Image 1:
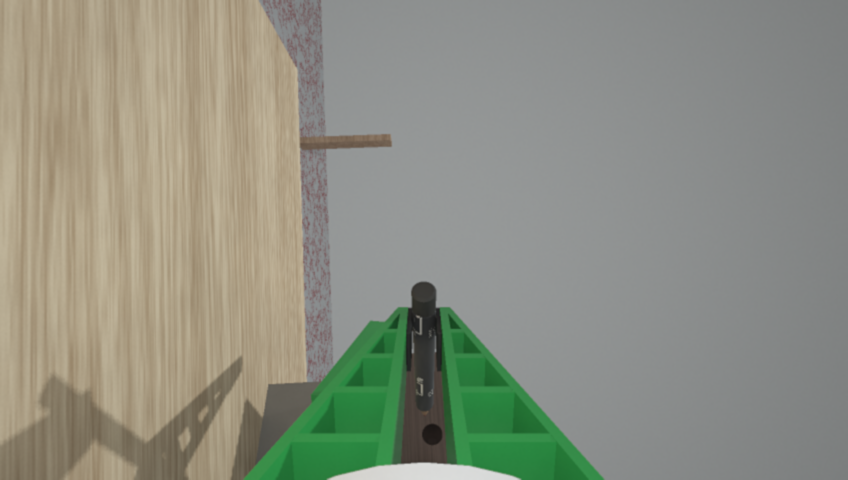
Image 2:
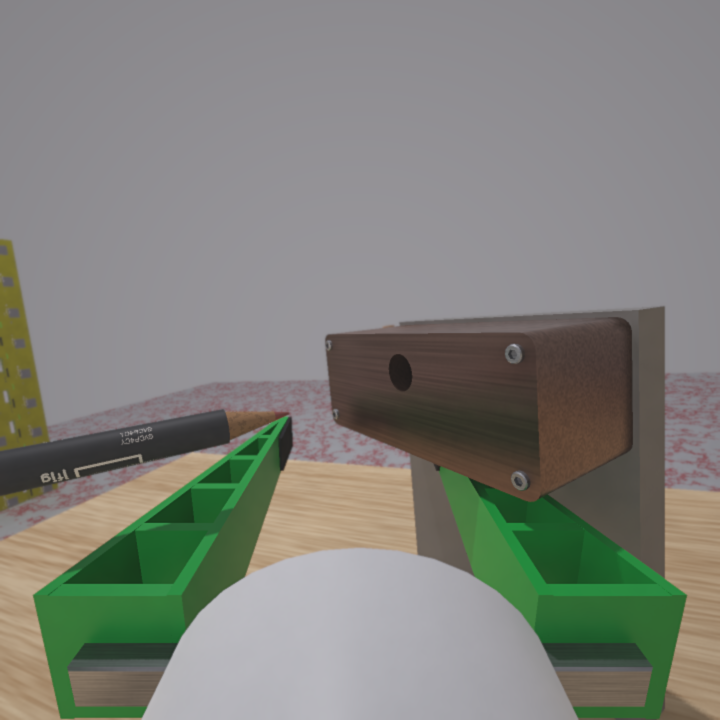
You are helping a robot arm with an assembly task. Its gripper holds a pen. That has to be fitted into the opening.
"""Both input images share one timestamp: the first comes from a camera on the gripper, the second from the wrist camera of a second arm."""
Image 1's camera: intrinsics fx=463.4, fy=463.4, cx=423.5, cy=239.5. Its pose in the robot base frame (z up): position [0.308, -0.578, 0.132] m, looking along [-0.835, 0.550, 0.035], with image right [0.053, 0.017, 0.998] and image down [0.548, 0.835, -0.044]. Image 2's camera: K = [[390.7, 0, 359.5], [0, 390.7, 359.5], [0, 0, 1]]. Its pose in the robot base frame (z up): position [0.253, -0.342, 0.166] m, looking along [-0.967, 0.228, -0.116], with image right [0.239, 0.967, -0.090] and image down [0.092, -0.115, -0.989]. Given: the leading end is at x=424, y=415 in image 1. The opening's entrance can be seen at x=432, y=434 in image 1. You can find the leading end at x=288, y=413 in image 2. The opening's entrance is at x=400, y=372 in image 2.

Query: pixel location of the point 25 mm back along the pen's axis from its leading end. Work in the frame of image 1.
x=424, y=398
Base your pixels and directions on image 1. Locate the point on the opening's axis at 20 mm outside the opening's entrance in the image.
x=432, y=424
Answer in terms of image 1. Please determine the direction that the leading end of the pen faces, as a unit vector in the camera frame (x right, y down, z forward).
[0.00, 0.66, 0.75]
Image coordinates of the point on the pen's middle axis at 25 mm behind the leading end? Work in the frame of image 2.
x=202, y=431
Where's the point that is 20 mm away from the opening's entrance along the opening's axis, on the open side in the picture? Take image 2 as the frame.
x=353, y=381
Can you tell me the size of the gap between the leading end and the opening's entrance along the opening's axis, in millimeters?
45.0
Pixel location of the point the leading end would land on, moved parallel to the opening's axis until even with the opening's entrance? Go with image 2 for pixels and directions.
x=404, y=387
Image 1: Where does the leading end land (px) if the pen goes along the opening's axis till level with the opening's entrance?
x=424, y=437
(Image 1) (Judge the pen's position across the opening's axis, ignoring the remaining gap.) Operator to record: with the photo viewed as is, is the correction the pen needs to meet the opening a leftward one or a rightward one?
Rightward
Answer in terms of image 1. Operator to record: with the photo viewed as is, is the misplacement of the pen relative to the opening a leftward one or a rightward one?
Leftward
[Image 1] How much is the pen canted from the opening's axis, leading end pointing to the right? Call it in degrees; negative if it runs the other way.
0
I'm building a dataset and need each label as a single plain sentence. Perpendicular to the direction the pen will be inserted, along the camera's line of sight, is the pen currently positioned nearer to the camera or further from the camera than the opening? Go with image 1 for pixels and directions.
It is positioned nearer to the camera.
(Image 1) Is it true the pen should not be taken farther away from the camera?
No
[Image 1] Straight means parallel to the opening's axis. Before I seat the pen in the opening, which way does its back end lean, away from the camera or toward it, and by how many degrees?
Away from the camera, by 3 degrees.
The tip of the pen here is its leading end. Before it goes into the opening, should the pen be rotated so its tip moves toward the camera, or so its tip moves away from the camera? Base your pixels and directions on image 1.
It should be rotated so its tip moves away from the camera.
